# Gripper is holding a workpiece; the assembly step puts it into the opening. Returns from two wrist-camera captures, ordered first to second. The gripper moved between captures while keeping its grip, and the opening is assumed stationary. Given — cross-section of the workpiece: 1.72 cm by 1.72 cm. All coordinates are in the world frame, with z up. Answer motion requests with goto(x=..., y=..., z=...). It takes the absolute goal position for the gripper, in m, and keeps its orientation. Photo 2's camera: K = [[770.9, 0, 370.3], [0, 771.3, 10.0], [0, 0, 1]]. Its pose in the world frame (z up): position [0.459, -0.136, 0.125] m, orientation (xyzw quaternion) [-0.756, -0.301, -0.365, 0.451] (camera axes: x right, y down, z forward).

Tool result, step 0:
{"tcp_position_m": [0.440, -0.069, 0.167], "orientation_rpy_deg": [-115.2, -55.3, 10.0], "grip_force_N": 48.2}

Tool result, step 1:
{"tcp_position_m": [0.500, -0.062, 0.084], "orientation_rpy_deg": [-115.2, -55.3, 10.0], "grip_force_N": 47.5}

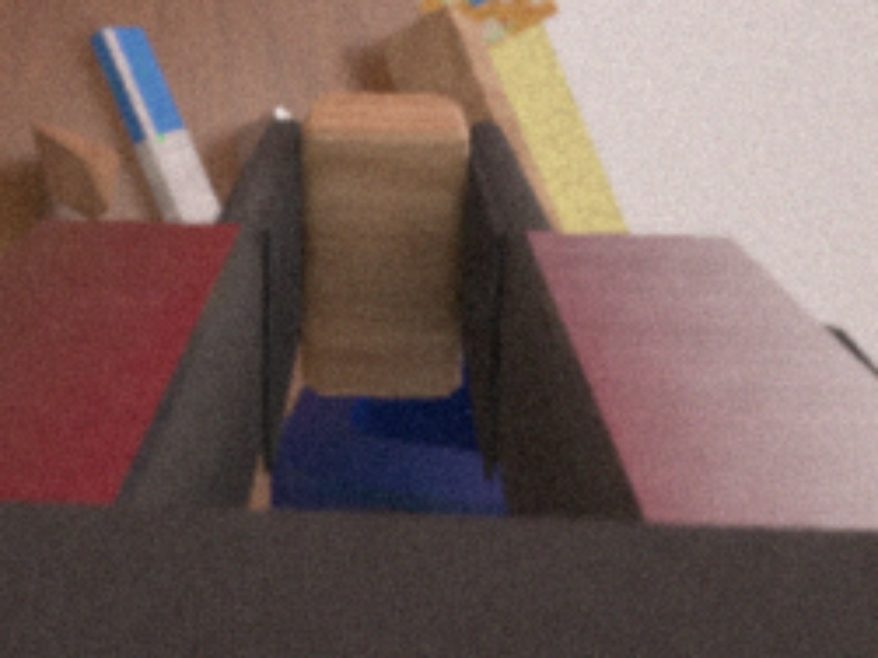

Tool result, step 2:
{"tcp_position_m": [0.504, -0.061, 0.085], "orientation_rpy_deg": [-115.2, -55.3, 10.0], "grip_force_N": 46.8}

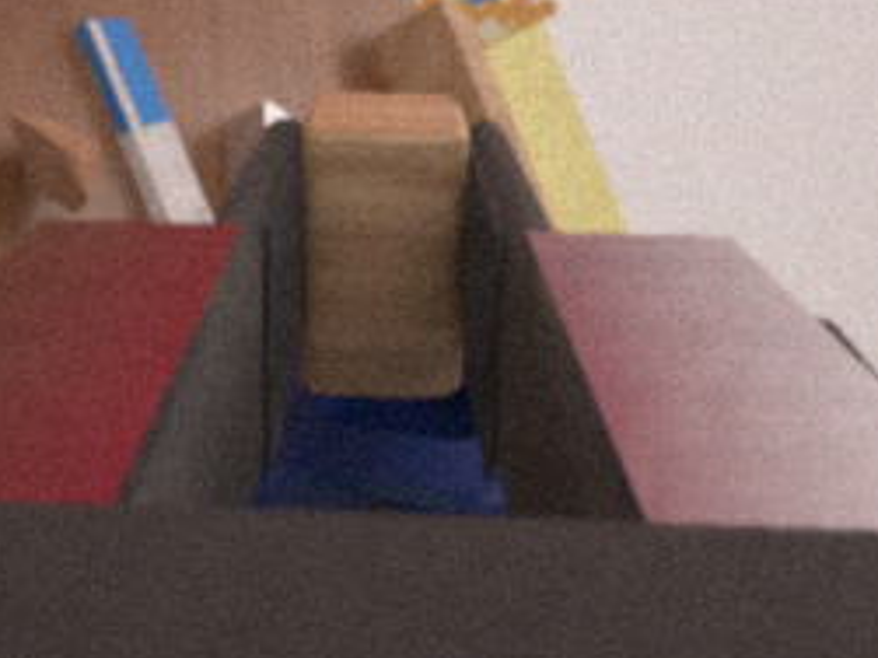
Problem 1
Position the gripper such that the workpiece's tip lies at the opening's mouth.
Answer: goto(x=0.508, y=-0.062, z=0.086)
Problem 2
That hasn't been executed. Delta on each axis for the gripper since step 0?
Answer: [0.064, 0.008, -0.082]
